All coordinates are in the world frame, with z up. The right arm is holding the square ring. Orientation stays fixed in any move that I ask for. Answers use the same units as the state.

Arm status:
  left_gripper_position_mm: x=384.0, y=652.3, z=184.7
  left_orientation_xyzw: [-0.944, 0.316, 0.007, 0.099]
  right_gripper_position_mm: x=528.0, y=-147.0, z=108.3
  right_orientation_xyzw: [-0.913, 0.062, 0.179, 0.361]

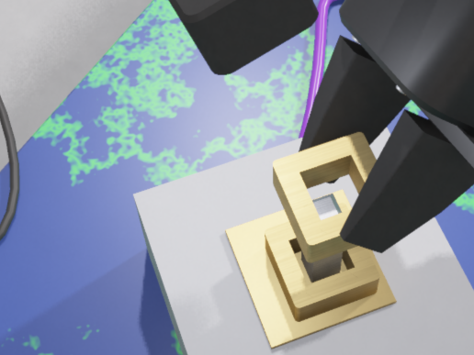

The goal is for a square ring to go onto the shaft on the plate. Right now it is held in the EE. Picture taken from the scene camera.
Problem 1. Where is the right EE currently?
x=528.0, y=-147.0, z=108.3

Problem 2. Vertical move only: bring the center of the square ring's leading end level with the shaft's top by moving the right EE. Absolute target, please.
x=528.0, y=-147.0, z=108.1
